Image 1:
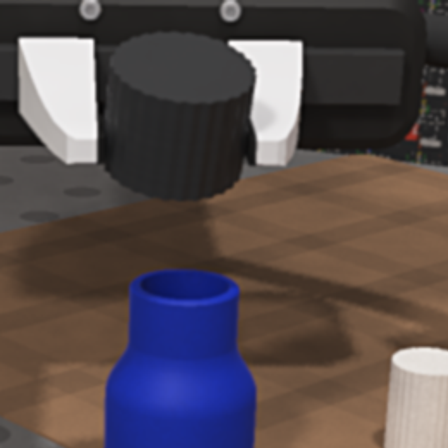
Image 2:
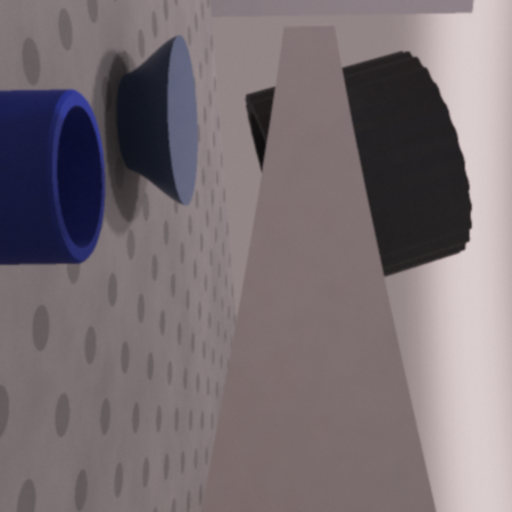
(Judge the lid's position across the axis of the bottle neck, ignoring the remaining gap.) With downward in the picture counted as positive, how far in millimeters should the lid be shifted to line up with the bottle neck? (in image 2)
-3.4 mm

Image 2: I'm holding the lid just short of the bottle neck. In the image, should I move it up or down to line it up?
up

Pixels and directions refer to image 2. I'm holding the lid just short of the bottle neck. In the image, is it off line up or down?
down

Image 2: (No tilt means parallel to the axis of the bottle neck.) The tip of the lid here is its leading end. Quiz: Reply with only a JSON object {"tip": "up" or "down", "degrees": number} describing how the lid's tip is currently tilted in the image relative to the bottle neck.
{"tip": "down", "degrees": 16}

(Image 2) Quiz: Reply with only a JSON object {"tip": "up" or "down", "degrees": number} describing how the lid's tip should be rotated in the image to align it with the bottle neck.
{"tip": "up", "degrees": 16}

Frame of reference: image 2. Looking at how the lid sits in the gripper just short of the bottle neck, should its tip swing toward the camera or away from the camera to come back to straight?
Its tip should swing 8° away from the camera.

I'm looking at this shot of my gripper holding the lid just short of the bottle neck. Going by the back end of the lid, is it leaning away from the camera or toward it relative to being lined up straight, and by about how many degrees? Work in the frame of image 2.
Away from the camera, 8°

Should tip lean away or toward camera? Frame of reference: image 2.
away

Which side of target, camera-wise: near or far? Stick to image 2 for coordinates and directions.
Far.
